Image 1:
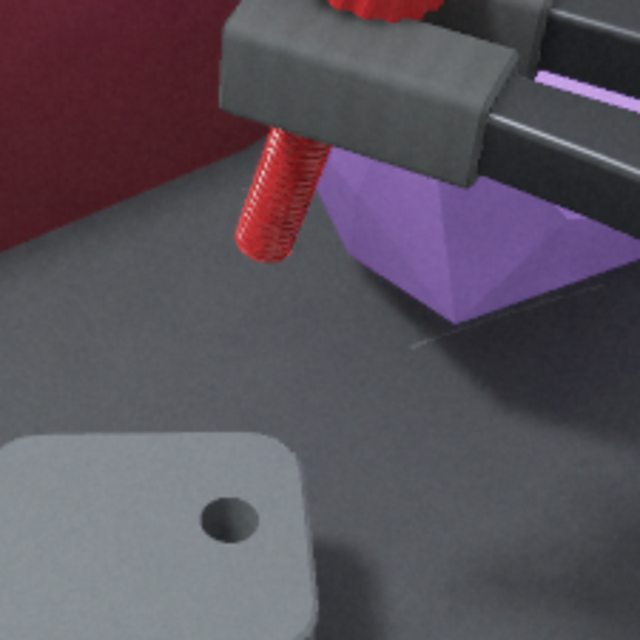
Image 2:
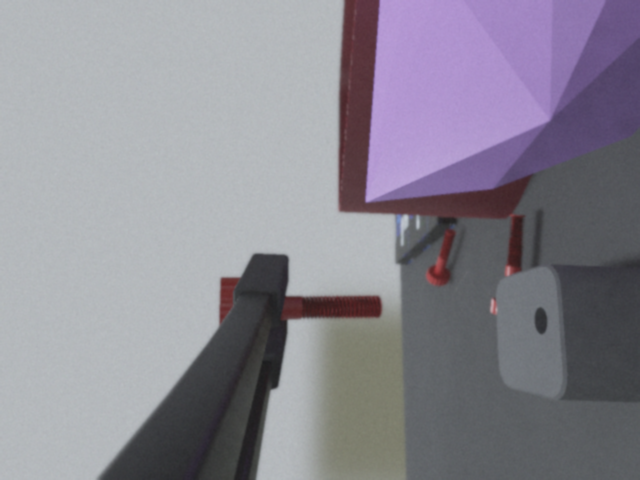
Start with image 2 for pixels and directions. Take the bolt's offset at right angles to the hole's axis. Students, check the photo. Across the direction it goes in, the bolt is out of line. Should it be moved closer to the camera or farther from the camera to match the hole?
Farther
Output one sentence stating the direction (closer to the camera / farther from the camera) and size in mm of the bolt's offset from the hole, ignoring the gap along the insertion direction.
The bolt is 1.2 mm closer to the camera.
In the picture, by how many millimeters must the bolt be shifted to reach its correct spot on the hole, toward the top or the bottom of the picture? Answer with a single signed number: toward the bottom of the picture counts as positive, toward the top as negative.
+2.0 mm
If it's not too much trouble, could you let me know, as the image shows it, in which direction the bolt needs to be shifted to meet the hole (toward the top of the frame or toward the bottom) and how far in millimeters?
Toward the bottom of the frame, 2.0 mm
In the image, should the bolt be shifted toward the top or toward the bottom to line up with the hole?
Toward the bottom
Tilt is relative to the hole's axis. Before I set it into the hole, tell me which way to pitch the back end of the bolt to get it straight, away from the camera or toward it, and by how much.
Away from the camera by 11°
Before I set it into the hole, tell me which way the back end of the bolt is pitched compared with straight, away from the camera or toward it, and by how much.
Toward the camera by 11°
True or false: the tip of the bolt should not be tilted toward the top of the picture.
True
